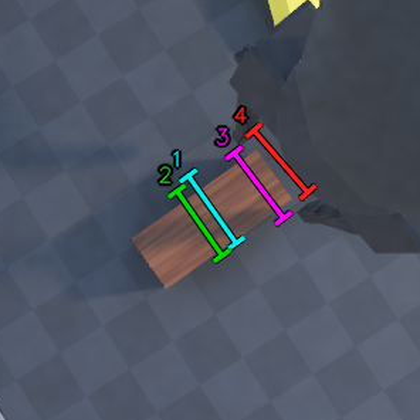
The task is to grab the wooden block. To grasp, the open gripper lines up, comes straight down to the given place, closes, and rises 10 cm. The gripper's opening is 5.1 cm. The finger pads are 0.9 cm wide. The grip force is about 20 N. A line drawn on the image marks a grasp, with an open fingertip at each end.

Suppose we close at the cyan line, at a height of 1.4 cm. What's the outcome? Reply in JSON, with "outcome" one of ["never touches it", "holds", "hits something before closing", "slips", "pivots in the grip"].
{"outcome": "holds"}
